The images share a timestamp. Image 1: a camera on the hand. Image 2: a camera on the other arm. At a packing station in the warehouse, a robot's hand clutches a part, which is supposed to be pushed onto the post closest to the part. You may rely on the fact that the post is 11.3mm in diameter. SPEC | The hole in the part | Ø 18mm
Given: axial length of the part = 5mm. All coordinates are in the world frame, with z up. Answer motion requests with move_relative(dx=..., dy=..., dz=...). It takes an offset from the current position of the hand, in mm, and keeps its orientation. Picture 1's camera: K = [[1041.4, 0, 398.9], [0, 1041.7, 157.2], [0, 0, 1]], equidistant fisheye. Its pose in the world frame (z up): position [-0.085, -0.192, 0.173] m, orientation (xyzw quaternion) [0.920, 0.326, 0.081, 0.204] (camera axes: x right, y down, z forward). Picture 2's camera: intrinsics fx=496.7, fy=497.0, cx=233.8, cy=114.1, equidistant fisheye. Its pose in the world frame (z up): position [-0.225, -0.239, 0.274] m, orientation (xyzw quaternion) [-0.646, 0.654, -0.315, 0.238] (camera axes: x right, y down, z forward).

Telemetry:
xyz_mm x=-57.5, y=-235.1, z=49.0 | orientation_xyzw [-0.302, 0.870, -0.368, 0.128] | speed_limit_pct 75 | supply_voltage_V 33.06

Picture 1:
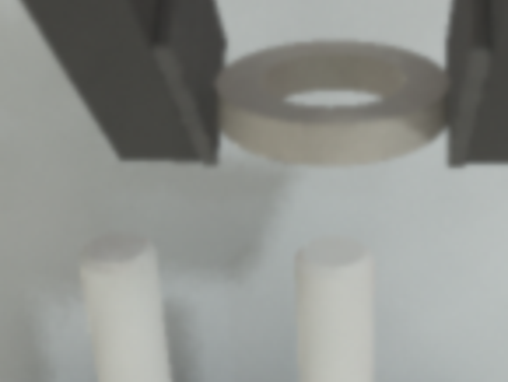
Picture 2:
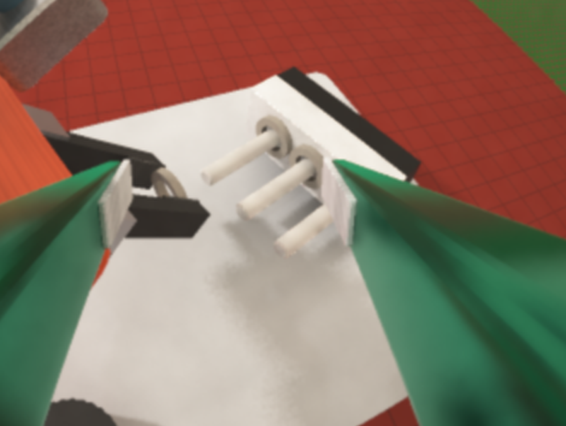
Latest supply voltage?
33.06 V
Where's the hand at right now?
x=-57.5, y=-235.1, z=49.0
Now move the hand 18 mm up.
move_relative(dx=0.0, dy=0.0, dz=18.0)
